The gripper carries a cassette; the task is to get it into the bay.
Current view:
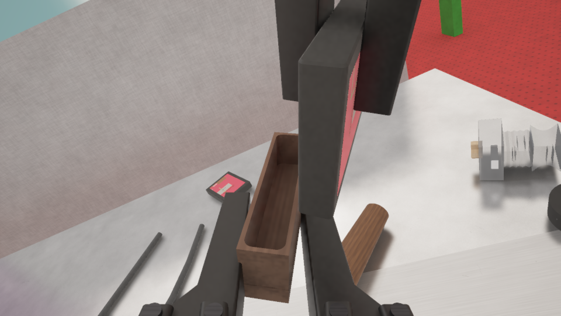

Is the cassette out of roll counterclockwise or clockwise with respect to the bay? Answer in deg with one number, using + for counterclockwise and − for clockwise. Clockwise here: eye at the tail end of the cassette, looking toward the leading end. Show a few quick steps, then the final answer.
Across its leading end, its midline runs from (322, 151) to (348, 156)
Matched to the bay, that would run from (322, 153) to (348, 154)
So it's rolled about 10° clockwise
Final answer: -10

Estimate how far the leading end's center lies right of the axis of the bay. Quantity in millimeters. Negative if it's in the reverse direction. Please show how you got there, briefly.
Leading end at (335, 153), bay at (280, 180)
Gap along the axis ≈ 10.6 mm
Pushed straight in, it lands at (332, 177)
Its miss has a component of 52.6 px right
Scale that way ≈ 2.78 px/mm
Offset = 52.6 / 2.78 = 18.9 mm
Final answer: 18.9

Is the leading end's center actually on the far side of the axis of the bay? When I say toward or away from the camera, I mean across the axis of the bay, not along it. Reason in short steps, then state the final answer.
Leading end at (335, 153), bay at (280, 180)
Gap along the axis ≈ 10.6 mm
Pushed straight in, it lands at (332, 177)
Its miss has a component of 5.0 px away from the camera
Scale that way ≈ 1.78 px/mm
Offset = 5.0 / 1.78 = 2.8 mm
Final answer: Yes

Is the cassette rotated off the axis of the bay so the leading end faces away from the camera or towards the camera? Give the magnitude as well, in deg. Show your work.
If it were straight, the cassette would be seen about 55° from end-on
It's seen about 51° from end-on
Its tail end leans 55 - 51 = 4° towards the camera, so its leading end points away from the camera
Final answer: Away, 4°

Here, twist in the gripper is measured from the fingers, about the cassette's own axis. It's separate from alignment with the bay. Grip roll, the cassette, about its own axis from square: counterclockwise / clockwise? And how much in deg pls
Counterclockwise, 2°

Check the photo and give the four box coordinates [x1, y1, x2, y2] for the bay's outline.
[242, 134, 305, 250]

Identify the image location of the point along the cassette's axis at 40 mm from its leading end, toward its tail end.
(346, 35)

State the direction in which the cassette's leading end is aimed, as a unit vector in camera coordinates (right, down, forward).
[0.05, 0.76, 0.64]

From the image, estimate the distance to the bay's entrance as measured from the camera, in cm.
11.8 cm
